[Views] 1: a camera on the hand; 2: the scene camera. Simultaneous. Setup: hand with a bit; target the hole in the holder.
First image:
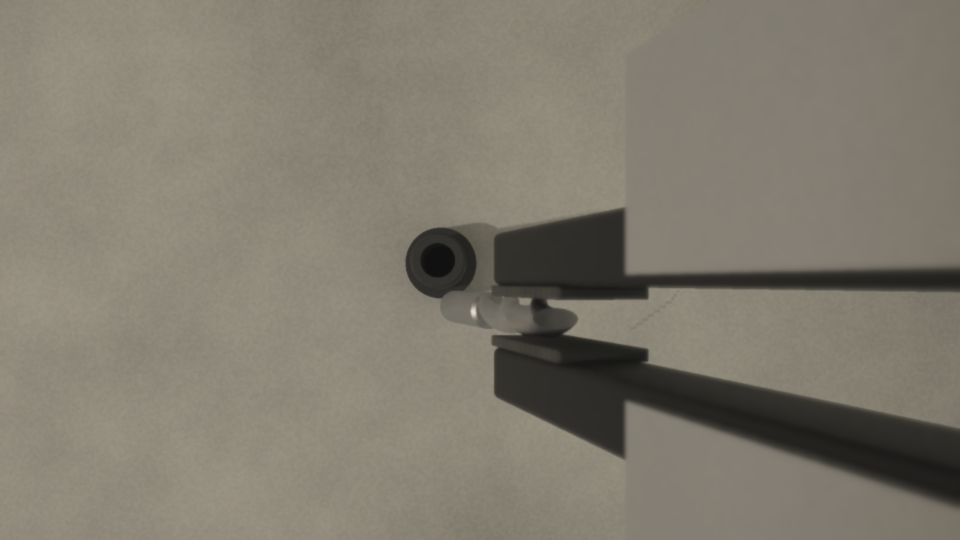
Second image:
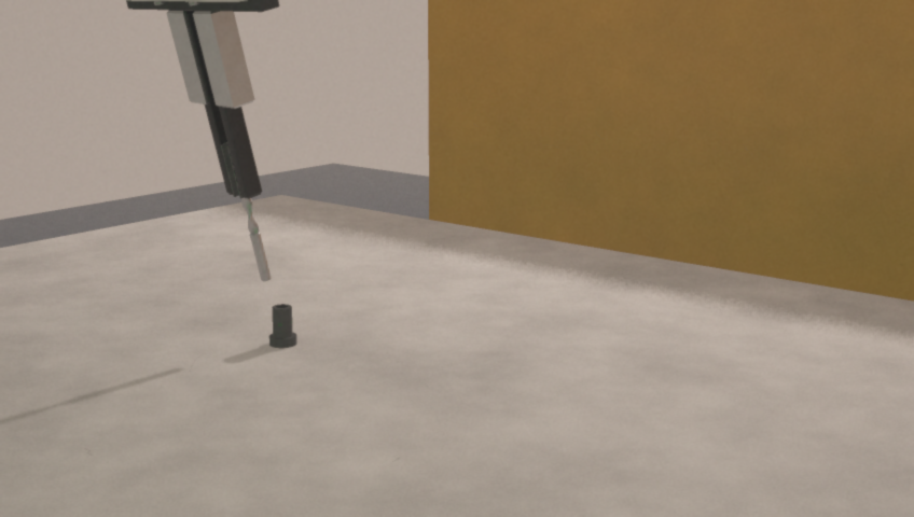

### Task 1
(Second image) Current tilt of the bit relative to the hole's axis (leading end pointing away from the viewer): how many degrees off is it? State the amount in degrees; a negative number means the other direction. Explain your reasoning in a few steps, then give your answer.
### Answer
If it were straight, the bit would be seen about 76° from end-on
It's seen about 70° from end-on
Its back end leans 76 - 70 = 6° toward the viewer, so its leading end points away from the viewer
Final answer: 6
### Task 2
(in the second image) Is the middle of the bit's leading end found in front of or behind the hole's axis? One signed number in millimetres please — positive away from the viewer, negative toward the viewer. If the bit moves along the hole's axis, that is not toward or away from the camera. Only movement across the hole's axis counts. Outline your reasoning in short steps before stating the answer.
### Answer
Leading end at (266, 279), hole at (281, 306)
Gap along the axis ≈ 13.4 mm
Pushed straight in, it lands at (267, 304)
Its miss has a component of 2.7 px away from the viewer
Scale that way ≈ 0.51 px/mm
Offset = 2.7 / 0.51 = 5.3 mm
Final answer: 5.3
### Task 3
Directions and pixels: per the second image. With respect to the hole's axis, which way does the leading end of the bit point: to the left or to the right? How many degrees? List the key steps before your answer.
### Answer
Leading end at (266, 279)
30 mm back along its center line: (253, 226)
If it were straight, that would be at (264, 223)
The difference has a component of 11.2 px to the left
At about 1.96 px/mm, that's 11.2 / 1.96 = 5.7 mm
Its back end leans asin(5.7 / 30) = 11° that way, so its leading end points to the right
Final answer: Right, 11 deg
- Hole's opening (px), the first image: (437, 260)
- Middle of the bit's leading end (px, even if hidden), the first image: (454, 306)
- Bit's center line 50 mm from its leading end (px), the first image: (533, 315)
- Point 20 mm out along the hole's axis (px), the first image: (432, 256)
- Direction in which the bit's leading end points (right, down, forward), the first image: [-0.22, 0.00, 0.98]
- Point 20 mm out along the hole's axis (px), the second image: (280, 269)
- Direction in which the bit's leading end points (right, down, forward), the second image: [0.17, 0.92, 0.36]
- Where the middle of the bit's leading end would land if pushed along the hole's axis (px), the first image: (456, 305)
